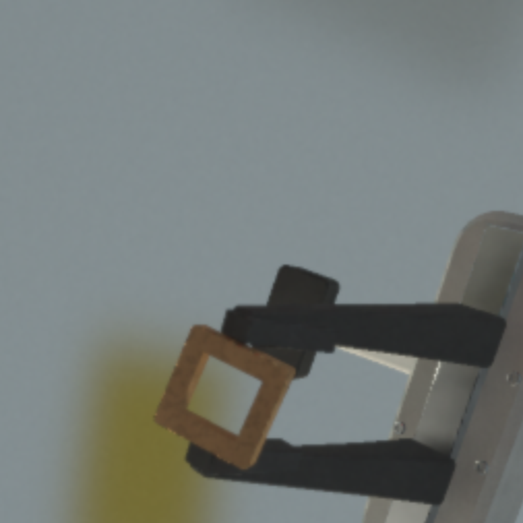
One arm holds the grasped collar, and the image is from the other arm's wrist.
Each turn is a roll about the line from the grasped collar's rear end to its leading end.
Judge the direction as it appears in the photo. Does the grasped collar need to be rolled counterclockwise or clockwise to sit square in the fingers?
Counterclockwise
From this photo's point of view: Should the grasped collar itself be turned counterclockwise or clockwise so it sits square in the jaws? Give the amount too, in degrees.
7.3 deg counterclockwise
